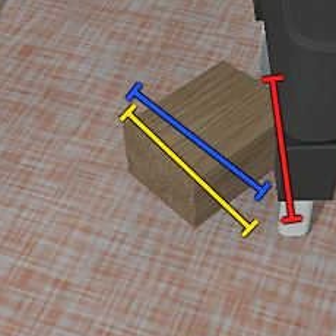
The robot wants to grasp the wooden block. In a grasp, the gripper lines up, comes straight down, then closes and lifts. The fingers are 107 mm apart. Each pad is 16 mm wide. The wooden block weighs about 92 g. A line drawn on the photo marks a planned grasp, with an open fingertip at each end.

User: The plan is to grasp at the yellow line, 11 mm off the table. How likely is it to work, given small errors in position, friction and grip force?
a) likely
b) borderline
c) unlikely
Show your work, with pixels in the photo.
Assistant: Open fingertips: [127, 112] and [249, 228]
Way in: clear.
The fingers overlap it by 27 mm from their tips.
Width at the pads: 55 mm
Once gripped, the pads press on it head-on.
Weight: about 92 g
Center of mass: [209, 141], 18 mm horizontally from the middle of where it's gripped
The pads can hold that.
Answer: a
